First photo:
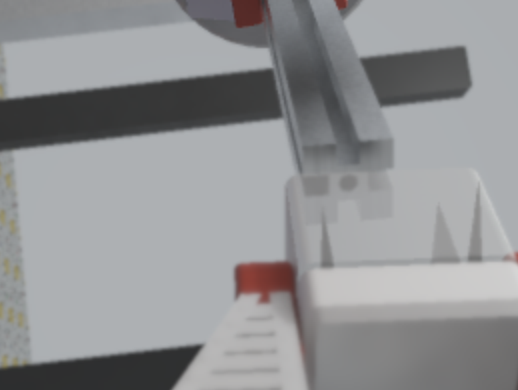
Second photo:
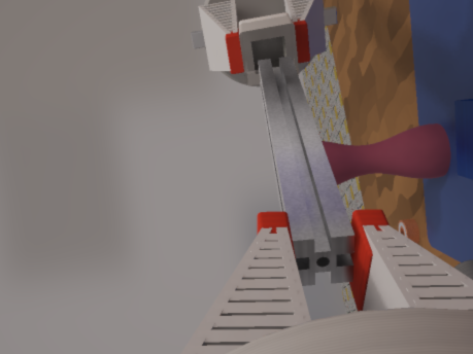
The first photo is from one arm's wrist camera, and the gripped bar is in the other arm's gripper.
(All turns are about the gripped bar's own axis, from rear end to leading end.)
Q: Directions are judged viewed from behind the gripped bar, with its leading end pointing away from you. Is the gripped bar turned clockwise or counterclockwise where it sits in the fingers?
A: Counterclockwise

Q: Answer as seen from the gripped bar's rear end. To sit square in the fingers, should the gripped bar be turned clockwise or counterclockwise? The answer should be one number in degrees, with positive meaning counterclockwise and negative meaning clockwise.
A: -5

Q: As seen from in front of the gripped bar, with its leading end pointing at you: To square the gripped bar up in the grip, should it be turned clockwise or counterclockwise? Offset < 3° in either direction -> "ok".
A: Counterclockwise
